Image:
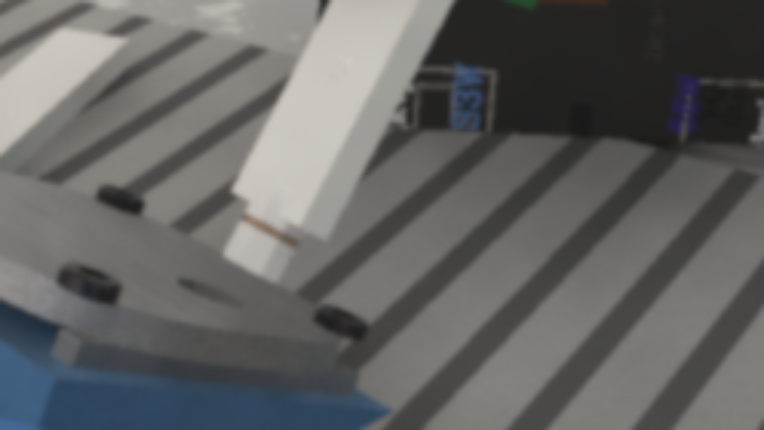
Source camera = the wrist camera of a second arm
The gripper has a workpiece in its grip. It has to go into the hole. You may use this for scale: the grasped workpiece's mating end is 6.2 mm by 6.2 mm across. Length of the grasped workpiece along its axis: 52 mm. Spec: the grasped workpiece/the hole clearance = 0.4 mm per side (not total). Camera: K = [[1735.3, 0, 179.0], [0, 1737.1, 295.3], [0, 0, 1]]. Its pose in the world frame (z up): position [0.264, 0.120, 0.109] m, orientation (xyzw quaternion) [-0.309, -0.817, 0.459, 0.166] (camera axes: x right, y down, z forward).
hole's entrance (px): (209, 292)
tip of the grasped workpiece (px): (249, 269)
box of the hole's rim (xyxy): [177, 278, 241, 306]
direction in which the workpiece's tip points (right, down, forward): [-0.46, 0.88, 0.06]
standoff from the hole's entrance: 4 mm
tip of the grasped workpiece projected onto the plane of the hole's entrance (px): (235, 306)

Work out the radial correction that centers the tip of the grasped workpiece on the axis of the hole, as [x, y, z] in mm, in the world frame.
[0.4, -3.5, 0.2]

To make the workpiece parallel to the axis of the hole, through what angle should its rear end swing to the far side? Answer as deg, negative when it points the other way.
-8

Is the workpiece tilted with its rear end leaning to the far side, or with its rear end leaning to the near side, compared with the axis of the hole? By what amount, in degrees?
far side, 8 degrees

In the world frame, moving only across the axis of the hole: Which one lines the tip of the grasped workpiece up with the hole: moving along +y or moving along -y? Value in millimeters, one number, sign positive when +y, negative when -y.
-4

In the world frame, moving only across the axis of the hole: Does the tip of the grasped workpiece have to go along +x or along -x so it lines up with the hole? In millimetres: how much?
0 mm

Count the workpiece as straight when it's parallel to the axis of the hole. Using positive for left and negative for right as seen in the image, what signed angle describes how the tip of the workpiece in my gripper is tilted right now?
6°

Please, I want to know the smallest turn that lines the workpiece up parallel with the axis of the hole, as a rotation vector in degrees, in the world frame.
[0, 10, 0]

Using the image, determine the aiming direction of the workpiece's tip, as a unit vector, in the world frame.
[0.63, 0.00, -0.78]
